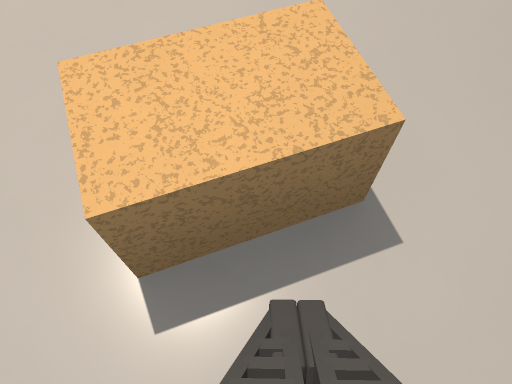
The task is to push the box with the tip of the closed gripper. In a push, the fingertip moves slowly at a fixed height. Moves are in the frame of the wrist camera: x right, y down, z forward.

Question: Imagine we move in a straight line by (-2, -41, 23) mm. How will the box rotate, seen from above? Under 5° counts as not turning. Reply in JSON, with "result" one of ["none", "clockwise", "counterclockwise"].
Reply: {"result": "counterclockwise"}

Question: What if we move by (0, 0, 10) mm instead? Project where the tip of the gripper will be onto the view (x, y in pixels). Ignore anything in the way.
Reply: (292, 303)

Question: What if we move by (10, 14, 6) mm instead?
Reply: (329, 359)

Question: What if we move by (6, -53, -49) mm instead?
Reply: (384, 18)

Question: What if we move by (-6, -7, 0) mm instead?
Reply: (272, 288)

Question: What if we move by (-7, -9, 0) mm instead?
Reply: (269, 277)
